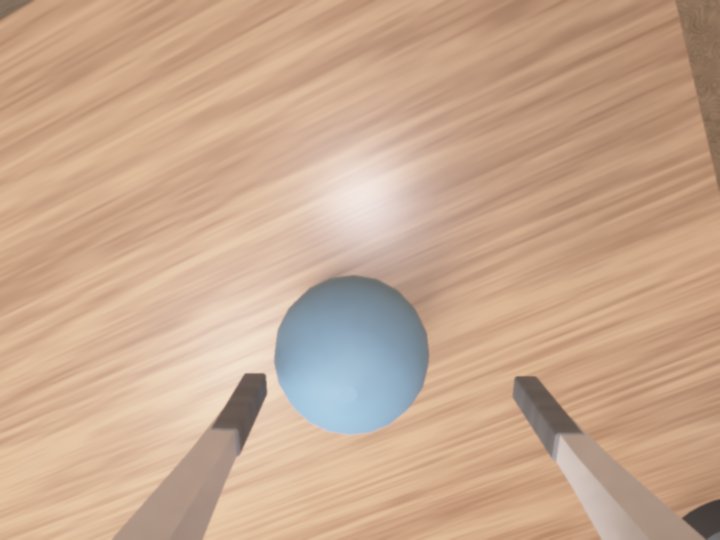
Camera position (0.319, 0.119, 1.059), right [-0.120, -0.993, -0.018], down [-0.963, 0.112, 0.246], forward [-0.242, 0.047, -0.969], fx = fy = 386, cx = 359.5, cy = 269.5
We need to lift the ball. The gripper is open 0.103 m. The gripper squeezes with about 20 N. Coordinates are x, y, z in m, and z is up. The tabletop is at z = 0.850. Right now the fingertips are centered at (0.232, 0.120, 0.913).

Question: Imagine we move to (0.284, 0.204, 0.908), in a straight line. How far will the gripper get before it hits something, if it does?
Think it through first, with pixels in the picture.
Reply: Path of the gripper's tip: (389, 385) to (171, 285)
Height above the table: 0.063 m to 0.058 m
After 0.050 m, a finger hits the ball at (404, 347).
Answer: About 0.050 m
